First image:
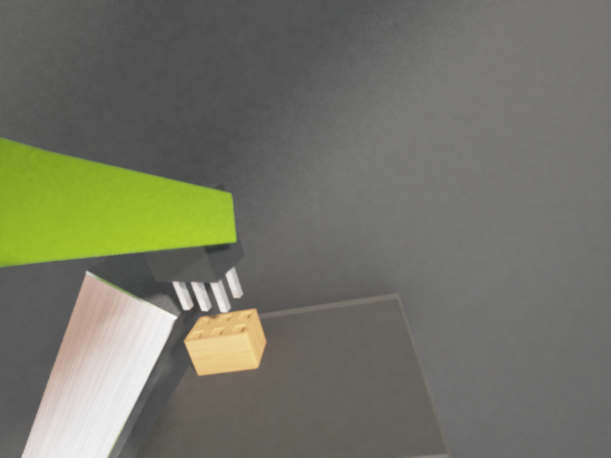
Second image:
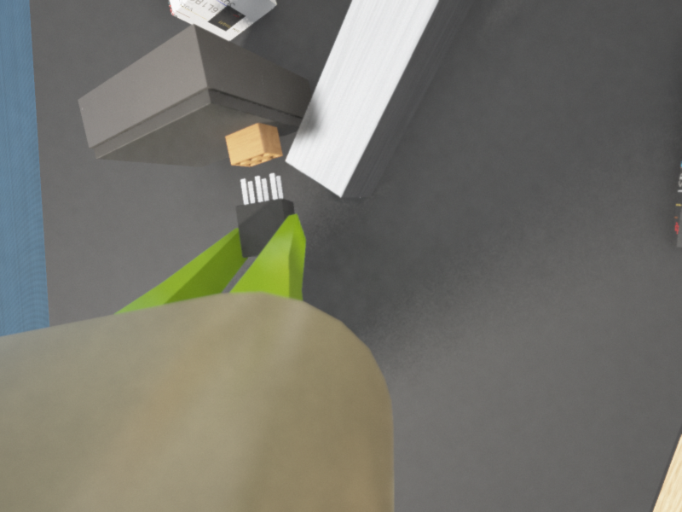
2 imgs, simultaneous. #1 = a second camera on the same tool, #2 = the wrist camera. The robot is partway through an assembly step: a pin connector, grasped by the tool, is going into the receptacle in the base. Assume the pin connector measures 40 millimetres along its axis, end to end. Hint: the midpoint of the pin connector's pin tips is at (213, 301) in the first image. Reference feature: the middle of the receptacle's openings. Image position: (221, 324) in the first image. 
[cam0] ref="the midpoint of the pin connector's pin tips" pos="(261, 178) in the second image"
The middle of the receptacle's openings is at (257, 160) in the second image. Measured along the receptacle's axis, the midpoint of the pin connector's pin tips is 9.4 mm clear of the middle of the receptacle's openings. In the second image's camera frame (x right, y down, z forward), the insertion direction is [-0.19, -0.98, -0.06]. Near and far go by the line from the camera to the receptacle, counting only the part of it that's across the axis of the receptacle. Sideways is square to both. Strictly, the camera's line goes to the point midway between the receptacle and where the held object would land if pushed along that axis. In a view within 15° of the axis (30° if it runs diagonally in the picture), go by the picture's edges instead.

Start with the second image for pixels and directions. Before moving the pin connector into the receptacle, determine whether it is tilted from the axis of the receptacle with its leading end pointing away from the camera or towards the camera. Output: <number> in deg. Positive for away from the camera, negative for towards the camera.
2
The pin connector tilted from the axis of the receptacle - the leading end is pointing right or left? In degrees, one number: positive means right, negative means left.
4
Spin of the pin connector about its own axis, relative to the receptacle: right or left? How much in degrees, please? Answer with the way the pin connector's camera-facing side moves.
Right, 16°
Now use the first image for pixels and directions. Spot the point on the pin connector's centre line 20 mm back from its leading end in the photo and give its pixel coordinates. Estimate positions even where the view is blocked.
(195, 251)
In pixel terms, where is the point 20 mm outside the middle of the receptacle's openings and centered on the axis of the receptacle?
(203, 275)
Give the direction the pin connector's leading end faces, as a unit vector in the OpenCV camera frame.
[0.20, 0.91, 0.37]
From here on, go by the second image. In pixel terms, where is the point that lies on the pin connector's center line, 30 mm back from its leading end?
(269, 235)
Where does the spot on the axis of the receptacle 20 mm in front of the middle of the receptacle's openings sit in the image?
(265, 198)
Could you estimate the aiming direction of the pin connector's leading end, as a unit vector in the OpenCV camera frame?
[-0.14, -0.99, -0.01]
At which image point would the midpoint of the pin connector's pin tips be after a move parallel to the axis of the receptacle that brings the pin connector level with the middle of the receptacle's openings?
(257, 160)
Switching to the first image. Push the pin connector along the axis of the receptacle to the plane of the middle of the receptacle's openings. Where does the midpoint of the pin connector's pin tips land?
(221, 324)
